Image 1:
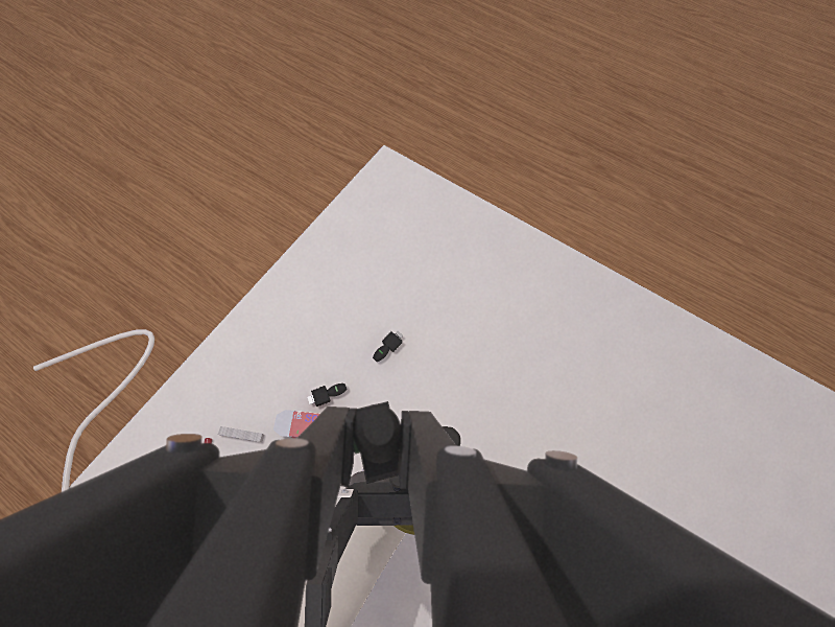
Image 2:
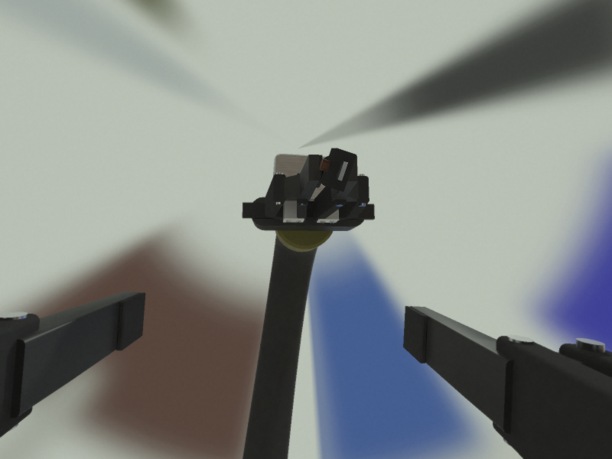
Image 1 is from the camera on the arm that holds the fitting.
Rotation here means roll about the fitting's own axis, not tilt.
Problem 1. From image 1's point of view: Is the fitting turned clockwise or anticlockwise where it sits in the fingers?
anticlockwise
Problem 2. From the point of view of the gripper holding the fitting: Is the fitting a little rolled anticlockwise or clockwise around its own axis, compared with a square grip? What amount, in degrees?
anticlockwise, 16°
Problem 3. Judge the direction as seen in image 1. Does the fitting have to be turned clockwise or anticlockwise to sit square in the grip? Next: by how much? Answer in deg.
clockwise, 16°
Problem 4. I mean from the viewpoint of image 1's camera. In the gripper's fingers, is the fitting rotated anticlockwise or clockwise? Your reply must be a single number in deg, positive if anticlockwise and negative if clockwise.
16
